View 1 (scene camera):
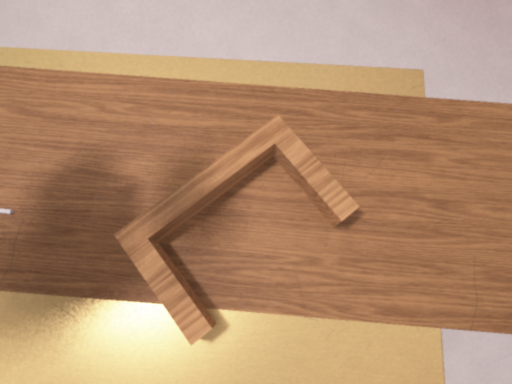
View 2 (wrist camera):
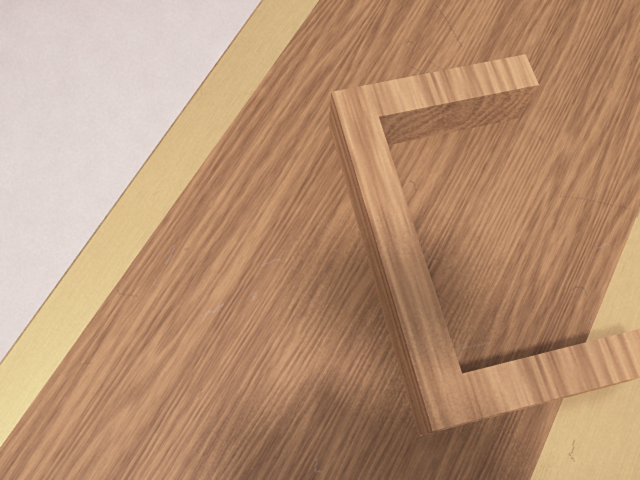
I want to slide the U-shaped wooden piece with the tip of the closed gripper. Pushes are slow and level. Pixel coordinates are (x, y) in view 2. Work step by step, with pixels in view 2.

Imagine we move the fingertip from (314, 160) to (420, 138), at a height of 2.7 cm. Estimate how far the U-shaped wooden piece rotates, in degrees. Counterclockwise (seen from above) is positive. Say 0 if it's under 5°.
Center of mass: (444, 239)
Looking along the push, its line passes 5.0 cm left of the center of mass.
Pushing on the left turns it clockwise.
Answer: -18
